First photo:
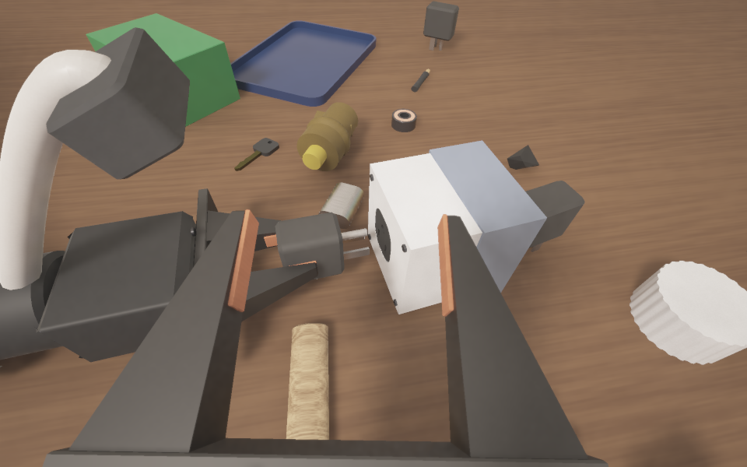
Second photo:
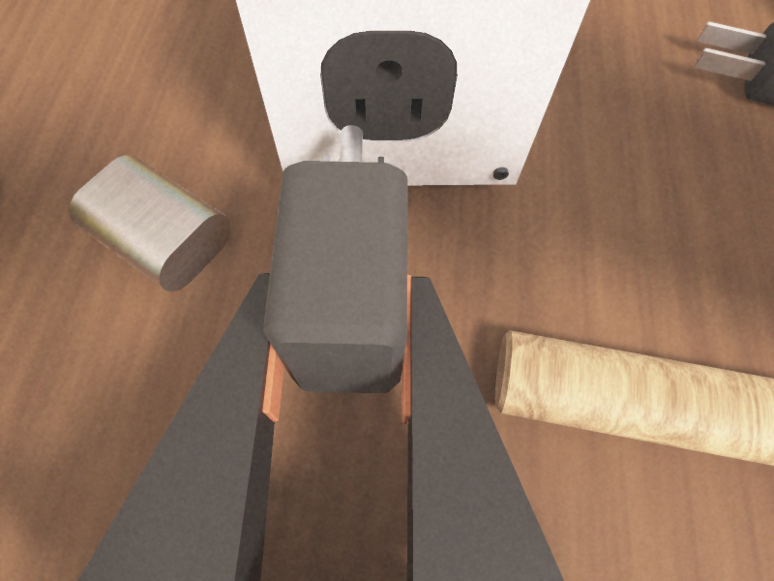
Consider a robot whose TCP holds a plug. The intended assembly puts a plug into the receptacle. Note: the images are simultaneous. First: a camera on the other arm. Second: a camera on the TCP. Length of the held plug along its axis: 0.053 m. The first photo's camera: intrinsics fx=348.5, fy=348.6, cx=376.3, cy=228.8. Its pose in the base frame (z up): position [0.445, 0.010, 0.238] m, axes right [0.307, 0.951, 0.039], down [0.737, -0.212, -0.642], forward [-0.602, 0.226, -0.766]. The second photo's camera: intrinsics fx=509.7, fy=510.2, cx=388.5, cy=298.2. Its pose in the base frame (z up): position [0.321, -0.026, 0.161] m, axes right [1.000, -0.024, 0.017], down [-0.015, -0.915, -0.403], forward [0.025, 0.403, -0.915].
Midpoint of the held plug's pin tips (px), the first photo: [367, 238]
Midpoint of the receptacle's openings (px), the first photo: [382, 235]
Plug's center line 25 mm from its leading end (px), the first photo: [327, 245]
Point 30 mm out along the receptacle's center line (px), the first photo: [333, 246]
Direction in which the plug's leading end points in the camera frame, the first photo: [0.96, -0.18, 0.20]
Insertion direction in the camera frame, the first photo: [0.95, -0.21, 0.23]
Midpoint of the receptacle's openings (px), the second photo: [388, 93]
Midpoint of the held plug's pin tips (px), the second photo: [353, 149]
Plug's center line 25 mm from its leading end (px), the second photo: [348, 244]
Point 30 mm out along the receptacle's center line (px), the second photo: [392, 209]
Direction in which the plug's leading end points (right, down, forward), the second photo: [0.02, -0.92, 0.40]
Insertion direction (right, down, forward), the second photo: [-0.02, -0.92, 0.40]
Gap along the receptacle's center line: 7.0 mm
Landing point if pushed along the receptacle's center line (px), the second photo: [353, 125]
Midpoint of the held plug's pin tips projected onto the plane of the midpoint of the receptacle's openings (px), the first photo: [377, 235]
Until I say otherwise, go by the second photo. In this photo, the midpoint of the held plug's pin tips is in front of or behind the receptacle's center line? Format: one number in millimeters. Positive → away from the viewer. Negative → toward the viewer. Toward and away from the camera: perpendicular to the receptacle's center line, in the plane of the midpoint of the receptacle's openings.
9.8
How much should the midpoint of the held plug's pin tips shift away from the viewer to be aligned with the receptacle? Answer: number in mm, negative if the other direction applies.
-9.8
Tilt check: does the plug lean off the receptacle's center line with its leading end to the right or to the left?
Right
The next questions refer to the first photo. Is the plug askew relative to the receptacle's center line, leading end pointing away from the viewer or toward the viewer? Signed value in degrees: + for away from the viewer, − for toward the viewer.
-1
